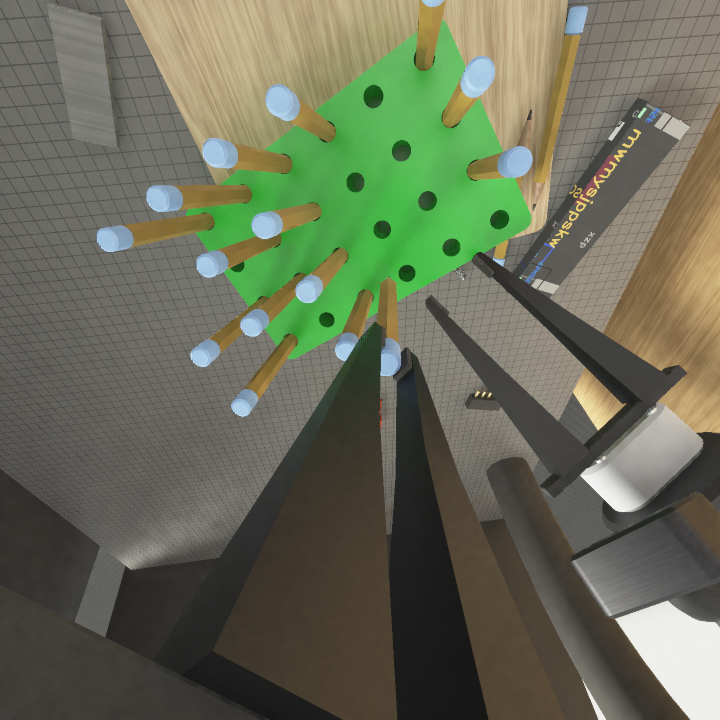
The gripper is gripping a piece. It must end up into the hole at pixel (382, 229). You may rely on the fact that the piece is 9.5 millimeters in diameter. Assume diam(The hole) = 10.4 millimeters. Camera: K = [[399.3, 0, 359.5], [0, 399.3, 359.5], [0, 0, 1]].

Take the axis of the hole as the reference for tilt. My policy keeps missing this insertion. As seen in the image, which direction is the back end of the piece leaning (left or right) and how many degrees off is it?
Right, 2.0 degrees
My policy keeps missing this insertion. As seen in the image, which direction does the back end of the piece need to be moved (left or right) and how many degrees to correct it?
Left, 2.0 degrees
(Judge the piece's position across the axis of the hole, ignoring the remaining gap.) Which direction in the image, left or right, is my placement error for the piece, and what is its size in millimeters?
Right, 5.0 mm
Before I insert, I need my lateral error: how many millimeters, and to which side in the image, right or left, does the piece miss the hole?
5.0 mm, right
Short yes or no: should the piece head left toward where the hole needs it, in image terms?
Yes
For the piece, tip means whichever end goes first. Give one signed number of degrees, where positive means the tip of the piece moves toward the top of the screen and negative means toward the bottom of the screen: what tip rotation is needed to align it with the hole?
-1.5
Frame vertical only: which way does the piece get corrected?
Toward the top
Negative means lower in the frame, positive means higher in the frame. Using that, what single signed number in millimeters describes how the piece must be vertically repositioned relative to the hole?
+25.1 mm
